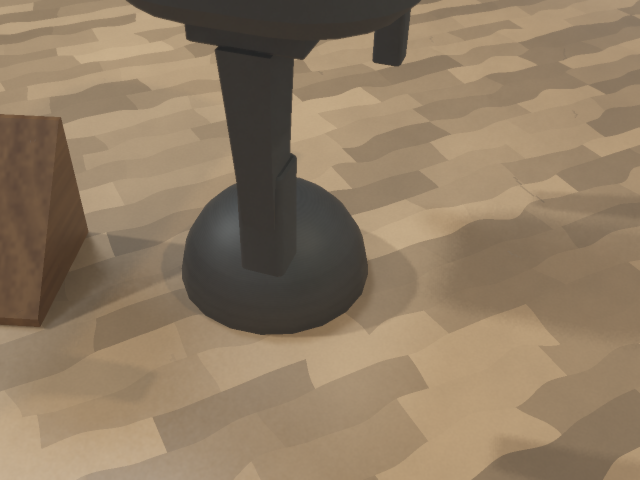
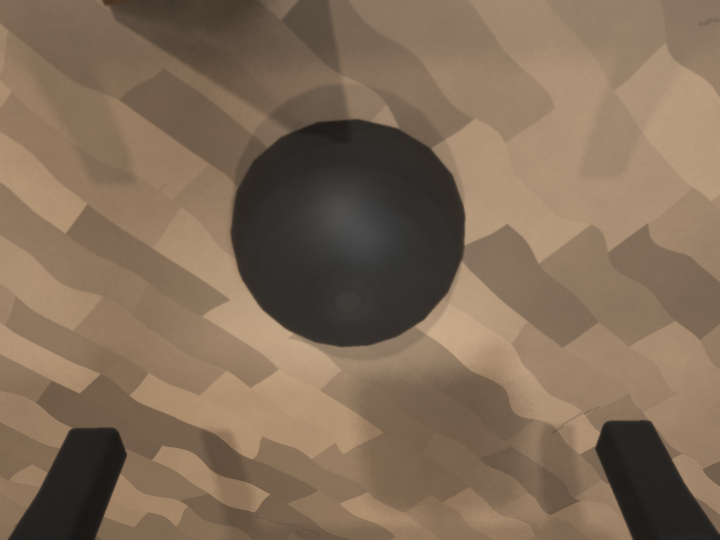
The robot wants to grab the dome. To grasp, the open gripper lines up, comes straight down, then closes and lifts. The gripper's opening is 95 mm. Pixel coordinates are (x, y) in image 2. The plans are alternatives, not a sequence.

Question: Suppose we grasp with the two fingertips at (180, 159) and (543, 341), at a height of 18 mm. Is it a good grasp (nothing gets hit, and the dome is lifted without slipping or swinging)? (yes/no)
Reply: no

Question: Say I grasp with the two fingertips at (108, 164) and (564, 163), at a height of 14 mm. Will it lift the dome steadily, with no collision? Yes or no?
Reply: No
